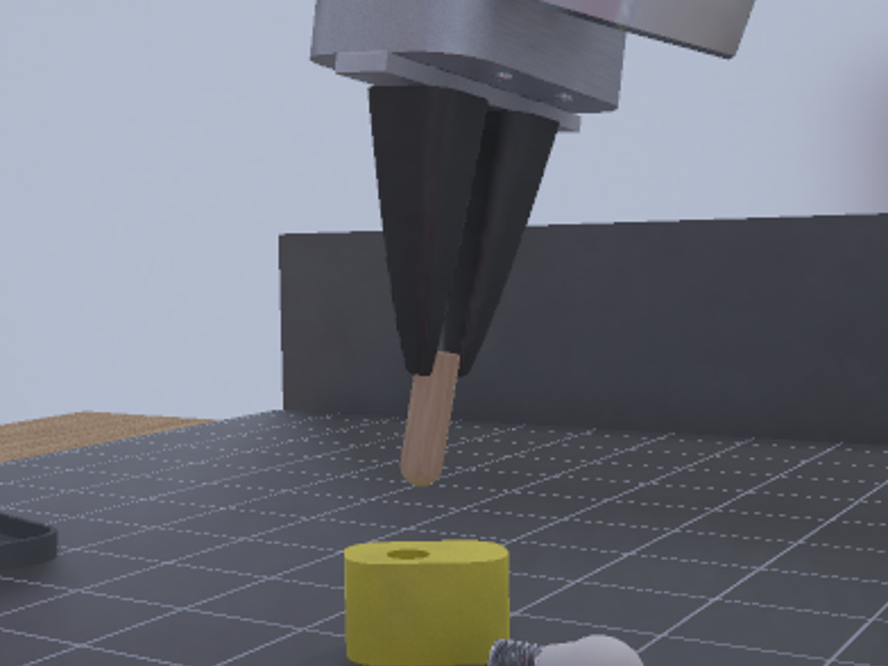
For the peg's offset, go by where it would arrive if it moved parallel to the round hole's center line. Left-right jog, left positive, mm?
3 mm

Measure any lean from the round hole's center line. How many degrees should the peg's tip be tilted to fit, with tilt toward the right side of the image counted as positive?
10°
